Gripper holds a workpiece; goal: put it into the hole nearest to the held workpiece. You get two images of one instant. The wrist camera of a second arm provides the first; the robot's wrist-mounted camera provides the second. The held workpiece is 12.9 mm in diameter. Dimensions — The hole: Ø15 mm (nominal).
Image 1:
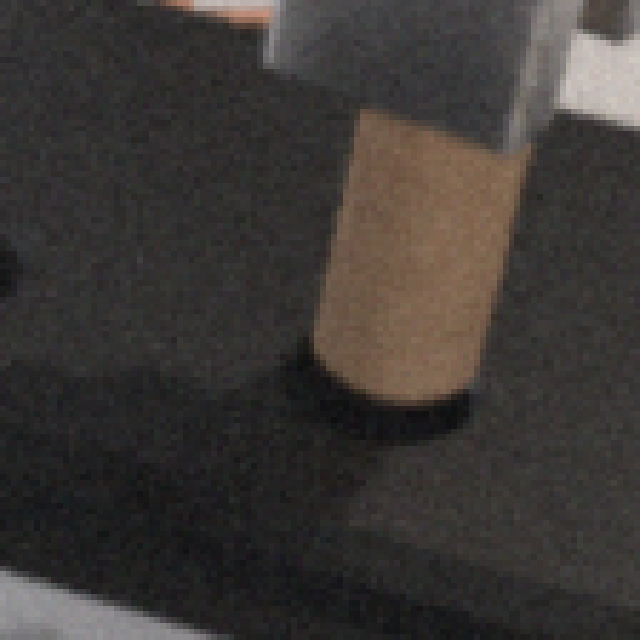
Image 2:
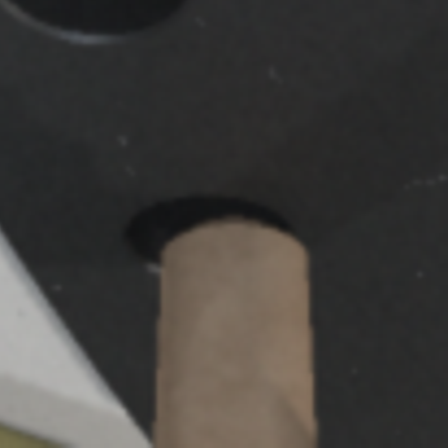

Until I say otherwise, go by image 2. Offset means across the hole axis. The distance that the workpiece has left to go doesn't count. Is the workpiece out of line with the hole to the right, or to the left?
right
